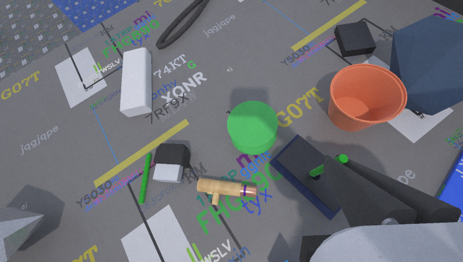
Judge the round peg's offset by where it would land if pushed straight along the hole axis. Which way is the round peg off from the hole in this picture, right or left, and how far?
Left, 4 mm

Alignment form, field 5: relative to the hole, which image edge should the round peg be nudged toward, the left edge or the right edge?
Right edge

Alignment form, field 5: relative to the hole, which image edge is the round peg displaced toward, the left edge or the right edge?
Left edge

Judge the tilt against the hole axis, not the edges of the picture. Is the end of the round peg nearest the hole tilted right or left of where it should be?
left

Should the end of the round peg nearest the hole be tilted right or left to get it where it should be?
right

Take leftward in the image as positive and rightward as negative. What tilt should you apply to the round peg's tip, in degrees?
-9.6°
